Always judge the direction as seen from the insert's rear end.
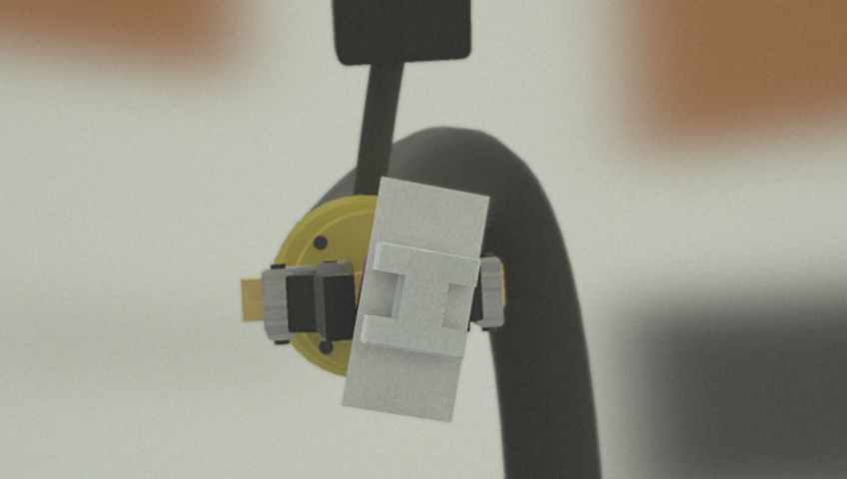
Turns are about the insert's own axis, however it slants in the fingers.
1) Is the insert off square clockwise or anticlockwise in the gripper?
Anticlockwise
